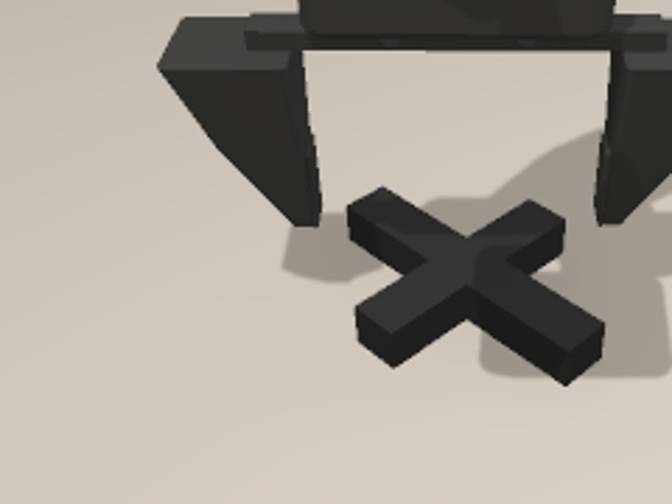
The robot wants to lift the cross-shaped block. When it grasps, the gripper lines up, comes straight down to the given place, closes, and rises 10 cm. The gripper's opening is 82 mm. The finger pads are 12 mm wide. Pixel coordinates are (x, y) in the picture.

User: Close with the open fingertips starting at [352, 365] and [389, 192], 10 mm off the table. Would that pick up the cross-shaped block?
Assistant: Yes.
